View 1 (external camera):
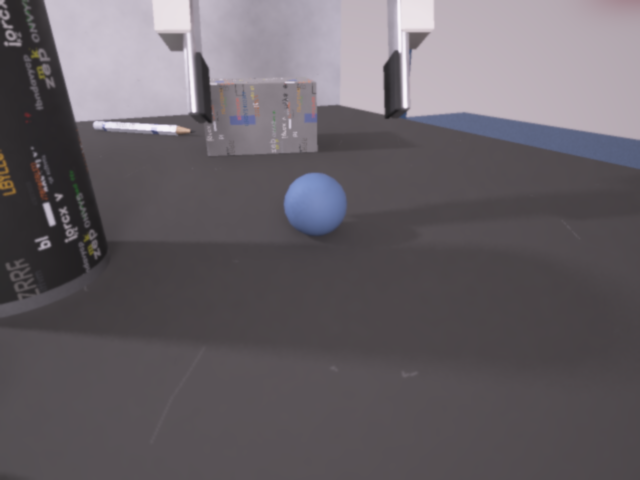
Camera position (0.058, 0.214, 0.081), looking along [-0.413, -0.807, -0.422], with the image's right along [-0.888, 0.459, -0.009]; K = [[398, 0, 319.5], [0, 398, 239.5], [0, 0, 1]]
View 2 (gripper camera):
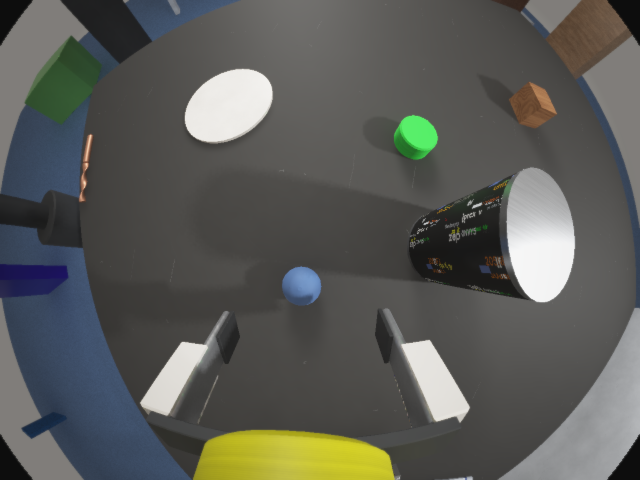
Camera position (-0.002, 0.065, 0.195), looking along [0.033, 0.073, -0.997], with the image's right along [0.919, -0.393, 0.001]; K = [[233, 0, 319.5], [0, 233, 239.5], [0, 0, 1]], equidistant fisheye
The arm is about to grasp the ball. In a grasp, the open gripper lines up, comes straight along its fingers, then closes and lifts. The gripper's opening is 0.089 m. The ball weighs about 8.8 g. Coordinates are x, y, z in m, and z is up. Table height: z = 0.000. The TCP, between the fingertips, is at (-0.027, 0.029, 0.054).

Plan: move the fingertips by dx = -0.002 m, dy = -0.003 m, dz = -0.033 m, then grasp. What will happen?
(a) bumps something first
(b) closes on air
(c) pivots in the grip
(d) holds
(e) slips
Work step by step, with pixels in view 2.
Open fingertips: (250, 317) and (365, 315)
Their height above the table: 0.021 m
Way in: clear.
Between the pads: nothing. They close 0.002 m short of it.
Answer: b
